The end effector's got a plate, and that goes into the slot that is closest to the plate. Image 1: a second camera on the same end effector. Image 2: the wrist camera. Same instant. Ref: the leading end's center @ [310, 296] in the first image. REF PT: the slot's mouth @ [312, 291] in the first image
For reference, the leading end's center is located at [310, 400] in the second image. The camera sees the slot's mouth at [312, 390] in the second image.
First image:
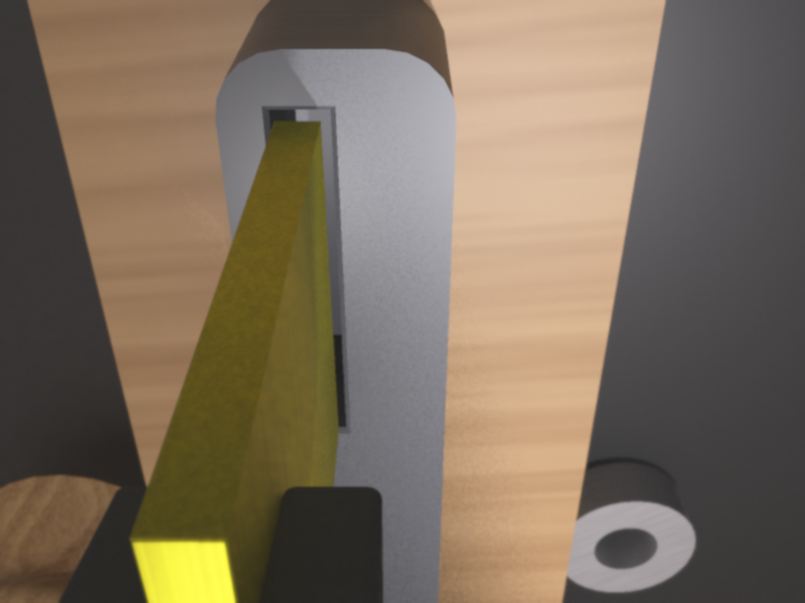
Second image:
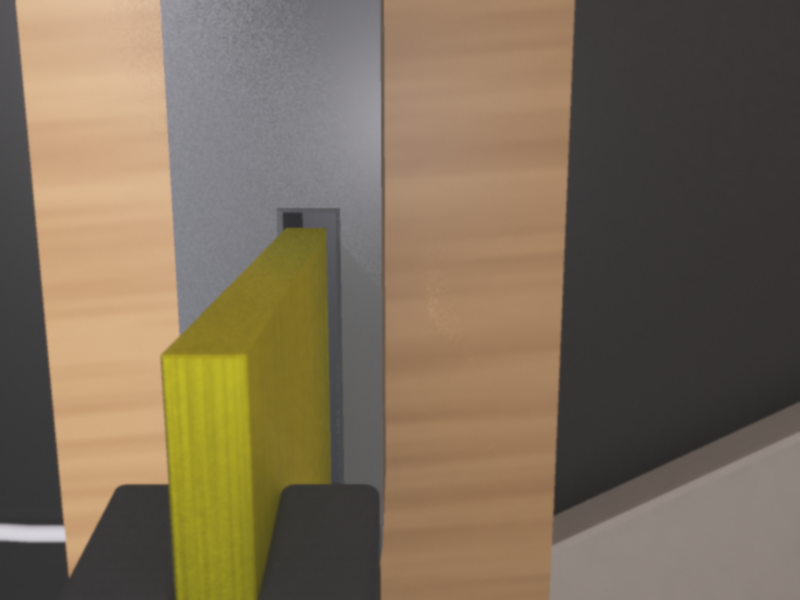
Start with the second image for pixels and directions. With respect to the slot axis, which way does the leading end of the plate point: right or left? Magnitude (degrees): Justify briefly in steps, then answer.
Leading end at [310, 400]
50 mm back along its center line: [254, 585]
If it were straight, that would be at [252, 583]
The difference has a component of 2.9 px right
At about 11.07 px/mm, that's 2.9 / 11.07 = 0.3 mm
Its back end leans asin(0.3 / 50) = 0° that way
Answer: 0 degrees

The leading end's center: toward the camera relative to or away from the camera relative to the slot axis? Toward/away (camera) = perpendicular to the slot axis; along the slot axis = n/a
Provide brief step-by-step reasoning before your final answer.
The second image: leading end at [310, 400], slot at [312, 390]
The first image: leading end at [310, 296], slot at [312, 291]
Let g be the gap along the axis, d the offset away from the second image's camera, and s the offset to the right in the second image
s ≈ 0.2 mm
In the second image it looks 1.6 mm out along the axis: 0.33 g + 0.94 d = 1.6
In the first image it looks 0.7 mm out along the axis: 0.56 g - 0.82 d - 0.1 s = 0.7
Solving: g = 2.5 mm, d = 0.8 mm
Answer: away
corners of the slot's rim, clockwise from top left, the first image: [267, 111], [330, 111], [346, 430], [298, 430]
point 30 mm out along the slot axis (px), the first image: [288, 436]
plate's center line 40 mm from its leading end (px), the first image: [272, 516]
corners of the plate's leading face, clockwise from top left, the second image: [286, 228], [326, 228], [332, 558], [295, 559]
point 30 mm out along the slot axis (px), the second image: [286, 471]
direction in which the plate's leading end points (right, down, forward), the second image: [0.00, -0.22, 0.98]
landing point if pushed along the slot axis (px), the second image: [312, 395]
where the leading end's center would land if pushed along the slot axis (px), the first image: [312, 286]
